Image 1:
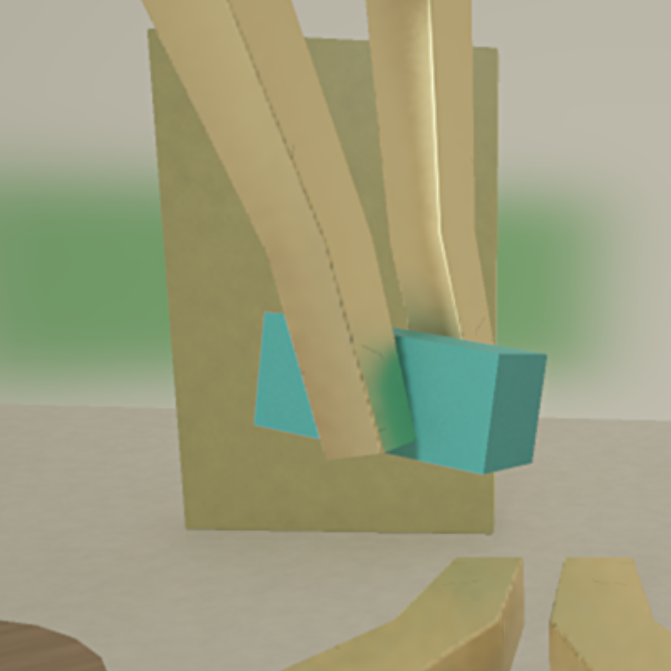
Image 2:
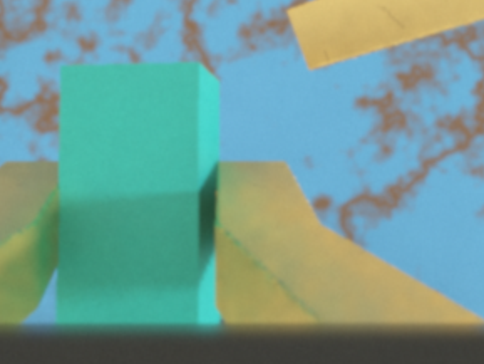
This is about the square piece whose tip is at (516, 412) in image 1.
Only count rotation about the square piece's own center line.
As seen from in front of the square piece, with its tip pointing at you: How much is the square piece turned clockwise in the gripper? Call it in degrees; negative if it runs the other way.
8

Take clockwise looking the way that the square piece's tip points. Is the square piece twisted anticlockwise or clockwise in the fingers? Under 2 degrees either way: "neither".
Anticlockwise
